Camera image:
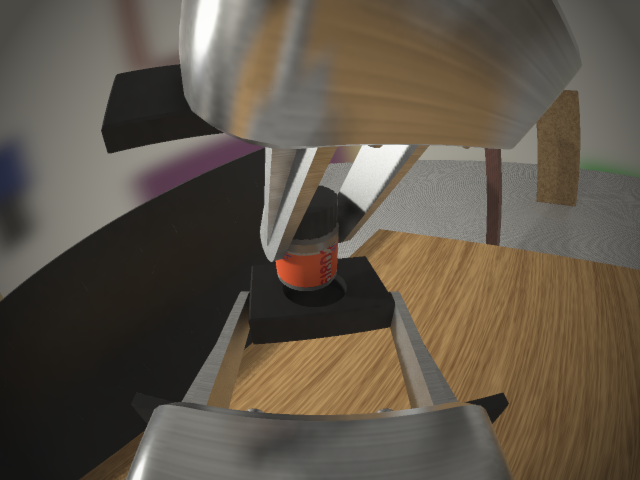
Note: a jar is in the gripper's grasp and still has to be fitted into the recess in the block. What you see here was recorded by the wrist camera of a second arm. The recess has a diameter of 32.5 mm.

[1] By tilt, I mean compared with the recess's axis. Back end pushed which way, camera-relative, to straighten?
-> Away from the camera.

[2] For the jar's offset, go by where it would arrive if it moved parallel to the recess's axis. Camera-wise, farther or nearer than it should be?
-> Farther

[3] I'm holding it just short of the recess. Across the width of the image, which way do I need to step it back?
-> To the right.
